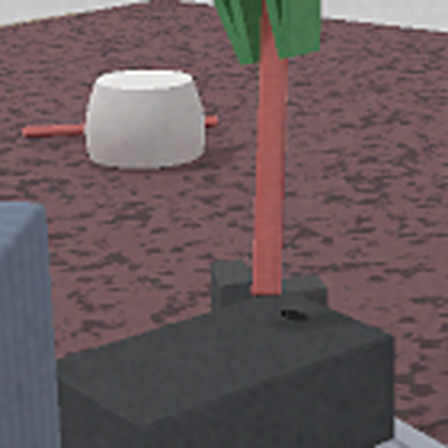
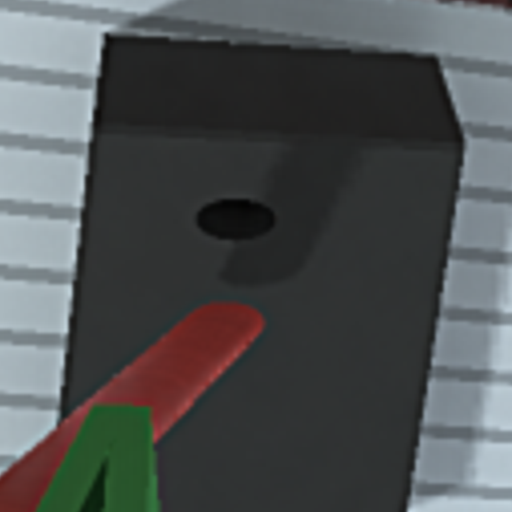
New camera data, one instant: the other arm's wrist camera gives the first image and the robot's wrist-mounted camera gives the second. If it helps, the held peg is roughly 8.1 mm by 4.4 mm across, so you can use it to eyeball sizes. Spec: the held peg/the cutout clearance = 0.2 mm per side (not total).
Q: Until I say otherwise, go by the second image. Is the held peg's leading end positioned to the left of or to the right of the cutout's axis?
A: left
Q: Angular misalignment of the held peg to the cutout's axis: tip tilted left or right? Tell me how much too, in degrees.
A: right, 14°
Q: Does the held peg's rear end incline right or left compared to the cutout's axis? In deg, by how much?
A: left, 14°
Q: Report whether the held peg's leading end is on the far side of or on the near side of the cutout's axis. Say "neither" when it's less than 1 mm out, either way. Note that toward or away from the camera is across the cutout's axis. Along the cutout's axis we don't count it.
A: far side
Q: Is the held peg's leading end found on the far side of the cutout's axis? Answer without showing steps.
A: yes
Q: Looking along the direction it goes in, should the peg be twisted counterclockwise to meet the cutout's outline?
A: No.
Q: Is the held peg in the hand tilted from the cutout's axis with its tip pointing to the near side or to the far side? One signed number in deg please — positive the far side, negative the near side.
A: +19
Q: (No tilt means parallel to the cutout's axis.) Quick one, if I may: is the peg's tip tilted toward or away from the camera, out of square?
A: Away
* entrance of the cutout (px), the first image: (294,315)
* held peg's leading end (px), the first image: (266,295)
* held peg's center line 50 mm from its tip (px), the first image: (273,78)
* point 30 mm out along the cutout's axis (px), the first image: (293,191)
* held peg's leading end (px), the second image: (225,322)
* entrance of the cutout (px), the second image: (235,219)
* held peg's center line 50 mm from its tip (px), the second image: (65,473)
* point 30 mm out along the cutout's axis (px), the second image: (242,376)
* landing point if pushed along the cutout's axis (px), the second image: (224,287)
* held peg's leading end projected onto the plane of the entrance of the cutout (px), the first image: (266,324)
